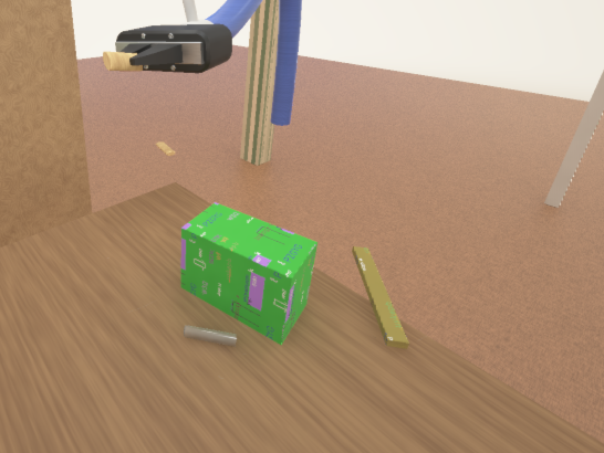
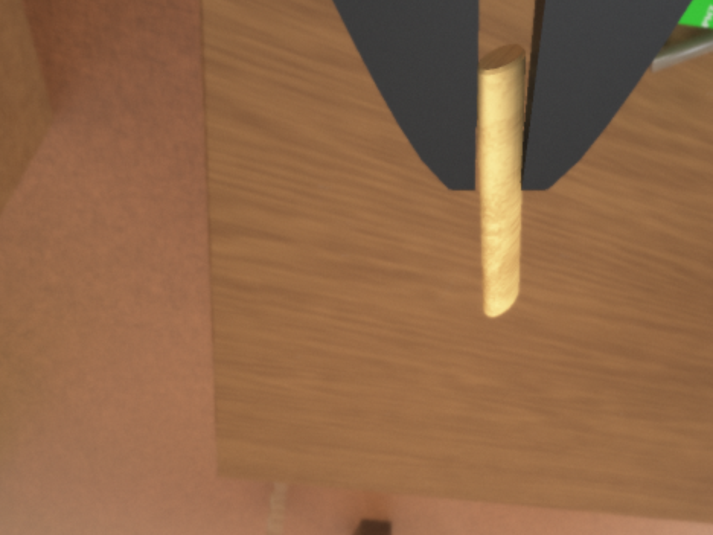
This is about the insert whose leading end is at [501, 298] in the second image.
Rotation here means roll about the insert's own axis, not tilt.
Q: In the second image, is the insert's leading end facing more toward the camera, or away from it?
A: Away
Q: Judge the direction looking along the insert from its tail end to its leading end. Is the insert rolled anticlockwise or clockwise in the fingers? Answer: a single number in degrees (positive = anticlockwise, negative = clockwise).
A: -21
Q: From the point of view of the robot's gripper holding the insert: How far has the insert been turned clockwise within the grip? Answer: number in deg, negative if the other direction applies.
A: 21
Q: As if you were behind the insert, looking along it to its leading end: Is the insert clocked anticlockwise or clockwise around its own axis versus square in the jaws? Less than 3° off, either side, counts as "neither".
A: Clockwise
